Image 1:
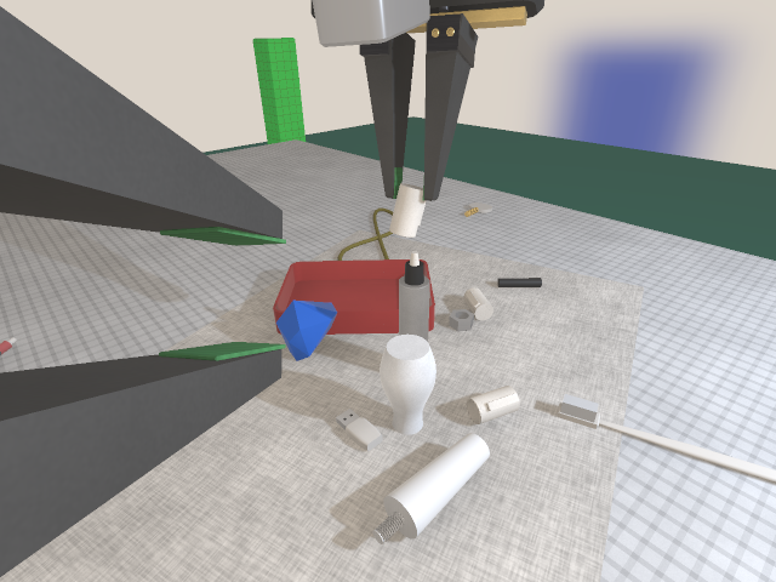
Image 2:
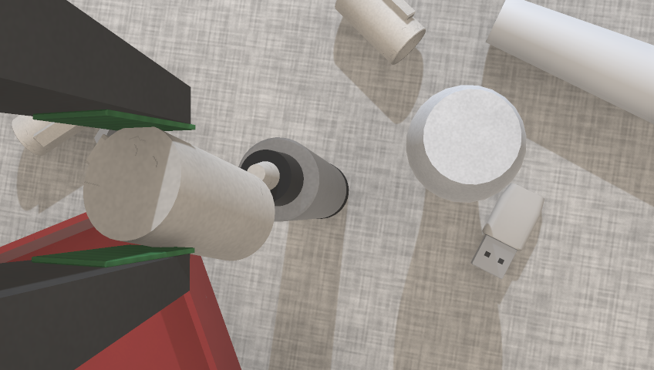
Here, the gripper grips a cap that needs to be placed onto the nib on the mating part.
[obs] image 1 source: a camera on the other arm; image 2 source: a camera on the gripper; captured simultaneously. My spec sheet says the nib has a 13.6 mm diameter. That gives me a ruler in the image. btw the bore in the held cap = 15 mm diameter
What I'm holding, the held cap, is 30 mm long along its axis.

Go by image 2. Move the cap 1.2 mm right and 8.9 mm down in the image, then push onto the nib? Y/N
No. That move goes the wrong way. Tilt the cap's back end 14° right and 10° down in the image, pivoting on its leading end. Move the cap 1.2 mm right and 8.9 mm up in the image. Then guide it straight on.
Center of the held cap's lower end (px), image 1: (402, 233)
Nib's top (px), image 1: (414, 252)
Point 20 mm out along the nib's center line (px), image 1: (414, 223)
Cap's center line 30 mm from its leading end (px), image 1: (413, 187)
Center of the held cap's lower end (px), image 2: (234, 215)
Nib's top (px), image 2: (255, 173)
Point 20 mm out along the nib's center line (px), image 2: (228, 166)
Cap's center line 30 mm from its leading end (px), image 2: (132, 182)
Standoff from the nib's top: 11.6 mm
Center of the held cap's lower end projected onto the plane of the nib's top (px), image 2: (250, 215)
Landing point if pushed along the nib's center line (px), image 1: (402, 249)
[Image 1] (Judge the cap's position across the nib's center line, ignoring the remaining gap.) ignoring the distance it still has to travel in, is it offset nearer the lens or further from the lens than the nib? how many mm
further from the lens, 3.9 mm
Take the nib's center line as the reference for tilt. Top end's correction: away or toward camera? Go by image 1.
toward
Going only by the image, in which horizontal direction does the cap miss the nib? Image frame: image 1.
Leftward
